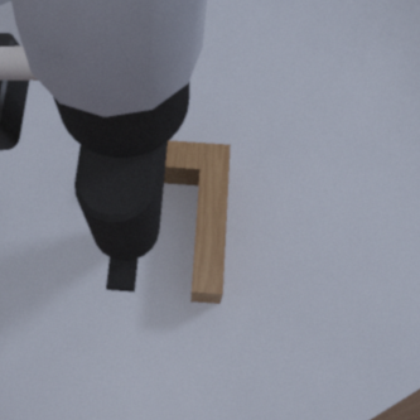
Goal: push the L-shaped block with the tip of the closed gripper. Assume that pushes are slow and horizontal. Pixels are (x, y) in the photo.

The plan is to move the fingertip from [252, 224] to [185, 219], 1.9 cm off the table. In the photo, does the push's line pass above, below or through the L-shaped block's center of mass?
Below it

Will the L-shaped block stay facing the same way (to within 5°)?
No.
